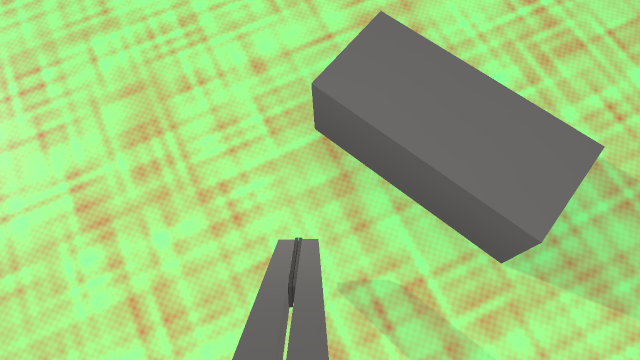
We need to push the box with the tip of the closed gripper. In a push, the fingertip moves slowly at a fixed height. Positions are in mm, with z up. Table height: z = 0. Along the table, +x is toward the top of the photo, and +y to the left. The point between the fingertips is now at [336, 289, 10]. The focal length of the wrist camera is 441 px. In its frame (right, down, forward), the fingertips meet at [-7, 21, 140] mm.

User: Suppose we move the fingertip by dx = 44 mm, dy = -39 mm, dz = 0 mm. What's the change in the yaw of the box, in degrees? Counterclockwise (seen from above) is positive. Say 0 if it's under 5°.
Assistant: -24

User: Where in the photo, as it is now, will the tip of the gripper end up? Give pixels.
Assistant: [413, 123]

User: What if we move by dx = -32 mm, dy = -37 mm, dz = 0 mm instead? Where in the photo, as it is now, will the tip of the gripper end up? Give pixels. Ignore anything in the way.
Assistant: [426, 354]

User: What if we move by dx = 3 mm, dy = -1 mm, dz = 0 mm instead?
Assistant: [302, 237]

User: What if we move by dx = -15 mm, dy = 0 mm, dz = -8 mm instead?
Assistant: [300, 297]
